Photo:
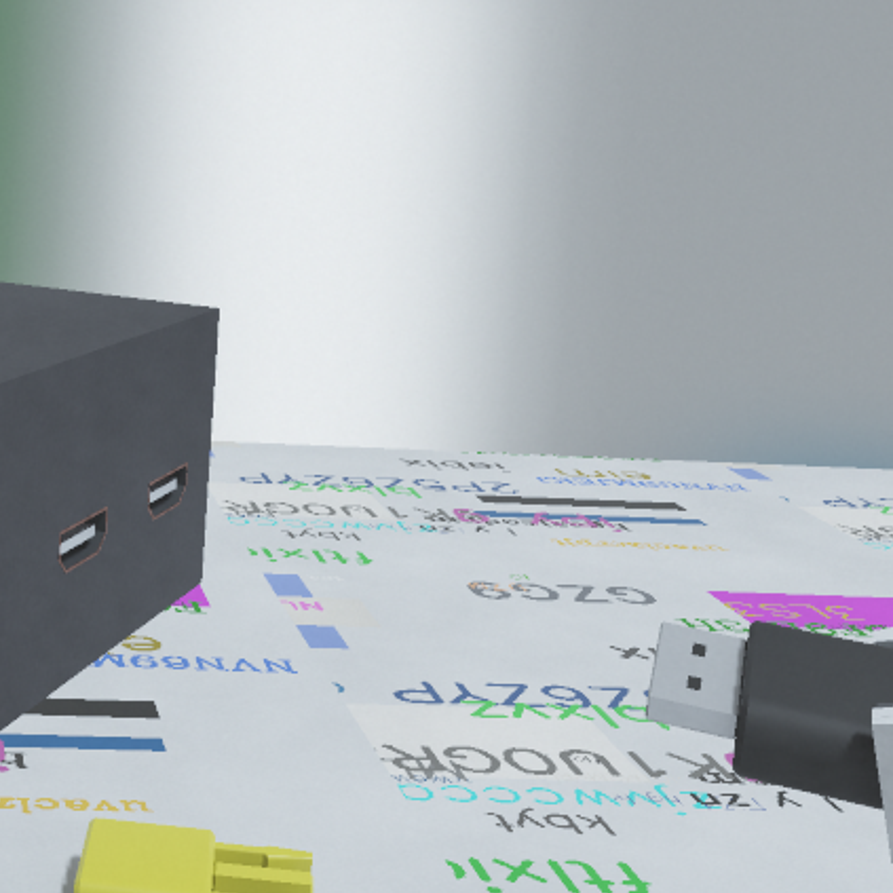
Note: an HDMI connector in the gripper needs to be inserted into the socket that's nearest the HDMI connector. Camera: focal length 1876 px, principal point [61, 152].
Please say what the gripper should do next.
Tilt the HDMI connector's tail end 2 deg up in the image and 3 deg towards the camera, pivoting on its leading end. Turn it 17 deg clockwise, as seen from its tail end. Shift the HDMI connector 3 mm up in the image and 3 mm away from the camera. Then push it straight in.
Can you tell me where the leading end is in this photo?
[652, 674]
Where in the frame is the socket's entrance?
[83, 540]
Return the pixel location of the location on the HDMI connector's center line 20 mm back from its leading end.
[854, 719]
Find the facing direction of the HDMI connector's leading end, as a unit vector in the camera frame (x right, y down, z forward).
[-0.93, -0.13, 0.35]
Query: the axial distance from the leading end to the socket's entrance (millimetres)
68 mm
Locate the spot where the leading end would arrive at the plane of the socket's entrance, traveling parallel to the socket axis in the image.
[70, 568]
